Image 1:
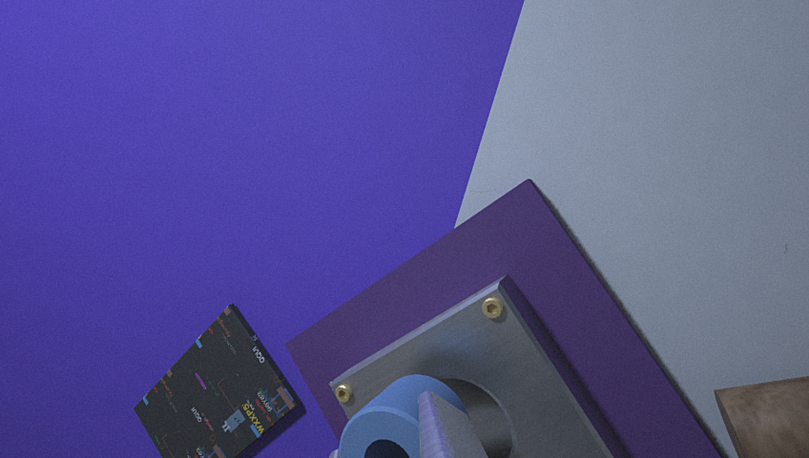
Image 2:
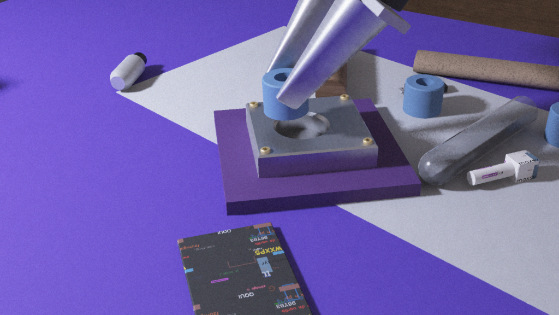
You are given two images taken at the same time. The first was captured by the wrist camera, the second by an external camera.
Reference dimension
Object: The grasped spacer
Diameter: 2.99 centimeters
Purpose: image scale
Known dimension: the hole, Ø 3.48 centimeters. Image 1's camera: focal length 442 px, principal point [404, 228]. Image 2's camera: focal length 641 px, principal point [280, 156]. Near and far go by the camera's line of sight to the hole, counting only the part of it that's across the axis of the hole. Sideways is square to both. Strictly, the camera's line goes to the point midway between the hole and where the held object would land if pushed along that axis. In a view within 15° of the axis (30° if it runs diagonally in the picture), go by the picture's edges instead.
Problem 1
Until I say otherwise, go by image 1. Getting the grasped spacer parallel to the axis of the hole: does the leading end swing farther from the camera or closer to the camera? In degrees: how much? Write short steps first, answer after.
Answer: Leading end at [423, 424]
10 mm back along its center line: [410, 440]
If it were straight, that would be at [410, 441]
The difference has a component of 0.7 px closer to the camera
At about 3.07 px/mm, that's 0.7 / 3.07 = 0.2 mm
Its rear end leans asin(0.2 / 10) = 1° that way, so its leading end points farther from the camera
So: 1 deg closer

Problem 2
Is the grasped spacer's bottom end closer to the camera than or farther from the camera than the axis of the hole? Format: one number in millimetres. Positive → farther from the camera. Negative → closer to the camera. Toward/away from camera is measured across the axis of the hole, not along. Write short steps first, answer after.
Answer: Image 1: leading end at [423, 424], hole at [455, 433]
Image 2: leading end at [286, 109], hole at [301, 124]
Let g be the gap along the axis, d the offset away from image 1's camera, and s the offset to the right in image 1
s ≈ -9.6 mm
In image 1 it looks 3.2 mm out along the axis: 0.55 g + 0.83 d + 0.05 s = 3.2
In image 2 it looks 9.8 mm out along the axis: 0.87 g - 0.39 d + 0.29 s = 9.8
Solving: g = 12.7 mm, d = -4.0 mm
So: -4.0

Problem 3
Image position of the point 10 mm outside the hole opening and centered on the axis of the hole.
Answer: [446, 450]

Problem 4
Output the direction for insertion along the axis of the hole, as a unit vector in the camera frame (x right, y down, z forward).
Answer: [0.39, -0.08, 0.92]

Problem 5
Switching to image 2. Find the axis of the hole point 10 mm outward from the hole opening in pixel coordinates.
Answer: [301, 111]

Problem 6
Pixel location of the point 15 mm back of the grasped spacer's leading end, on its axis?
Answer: [285, 89]

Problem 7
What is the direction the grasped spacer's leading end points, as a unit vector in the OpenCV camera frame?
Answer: [0.05, 0.85, 0.53]

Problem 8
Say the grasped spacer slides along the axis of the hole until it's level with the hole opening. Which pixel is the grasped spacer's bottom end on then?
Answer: [286, 126]

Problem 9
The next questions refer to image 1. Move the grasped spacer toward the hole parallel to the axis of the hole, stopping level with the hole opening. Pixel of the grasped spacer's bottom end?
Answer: [437, 405]

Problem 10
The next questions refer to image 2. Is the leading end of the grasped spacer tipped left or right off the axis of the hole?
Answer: right
